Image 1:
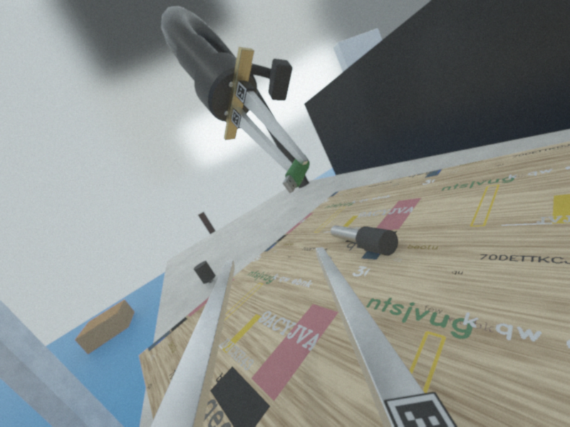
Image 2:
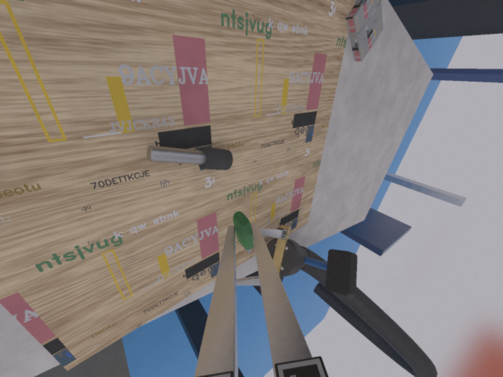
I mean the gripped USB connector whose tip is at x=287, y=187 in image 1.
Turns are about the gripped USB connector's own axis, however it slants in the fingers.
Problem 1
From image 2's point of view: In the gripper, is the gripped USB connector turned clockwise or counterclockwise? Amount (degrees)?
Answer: 32° counterclockwise
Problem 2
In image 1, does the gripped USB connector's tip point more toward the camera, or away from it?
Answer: Toward
